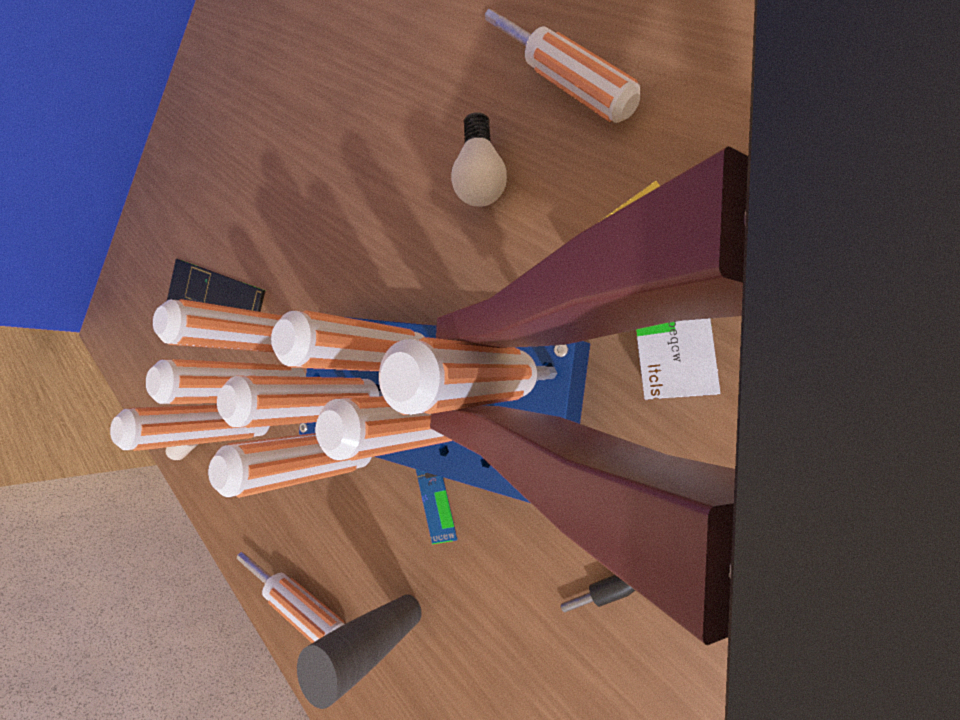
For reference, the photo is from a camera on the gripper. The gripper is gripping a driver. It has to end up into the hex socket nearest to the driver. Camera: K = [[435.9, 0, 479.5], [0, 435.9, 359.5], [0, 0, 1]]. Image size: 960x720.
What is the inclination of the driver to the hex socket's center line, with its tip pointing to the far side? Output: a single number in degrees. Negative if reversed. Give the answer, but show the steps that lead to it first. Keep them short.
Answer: If it were straight, the driver would be seen about 20° from end-on
It's seen about 18° from end-on
Its back end leans 20 - 18 = 2° to the near side, so its tip points to the far side
Answer: 2
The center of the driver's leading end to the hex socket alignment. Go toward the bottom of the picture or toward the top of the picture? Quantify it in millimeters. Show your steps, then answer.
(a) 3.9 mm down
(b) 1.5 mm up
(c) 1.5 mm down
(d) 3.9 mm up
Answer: Tip at (551, 372), hex socket at (547, 368)
Gap along the axis ≈ 3.3 mm
Pushed straight in, it lands at (553, 372)
Its miss has a component of 3.5 px toward the bottom of the picture
Scale that way ≈ 2.28 px/mm
Offset = 3.5 / 2.28 = 1.5 mm
Answer: b
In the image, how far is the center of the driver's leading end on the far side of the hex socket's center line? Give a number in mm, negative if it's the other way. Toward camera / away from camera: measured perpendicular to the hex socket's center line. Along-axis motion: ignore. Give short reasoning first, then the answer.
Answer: Tip at (551, 372), hex socket at (547, 368)
Gap along the axis ≈ 3.3 mm
Pushed straight in, it lands at (553, 372)
Its miss has a component of 7.1 px to the near side
Scale that way ≈ 2.18 px/mm
Offset = 7.1 / 2.18 = 3.3 mm
Answer: -3.3
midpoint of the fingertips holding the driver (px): (469, 374)
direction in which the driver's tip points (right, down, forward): [0.46, 0.02, 0.89]
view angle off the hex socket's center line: 20°
